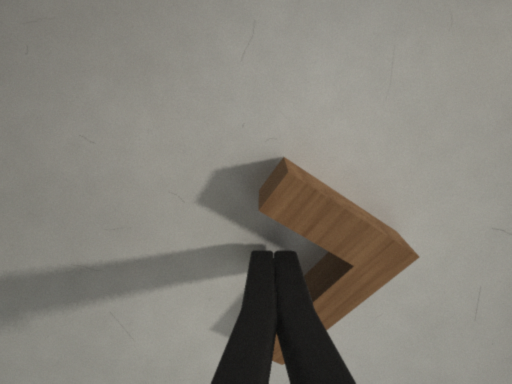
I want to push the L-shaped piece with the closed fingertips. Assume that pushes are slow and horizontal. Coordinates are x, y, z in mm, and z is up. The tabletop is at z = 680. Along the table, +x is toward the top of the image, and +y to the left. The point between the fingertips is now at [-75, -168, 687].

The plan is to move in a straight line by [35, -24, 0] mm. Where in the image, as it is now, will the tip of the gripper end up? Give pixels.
[353, 182]

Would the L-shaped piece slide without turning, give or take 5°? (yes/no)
no
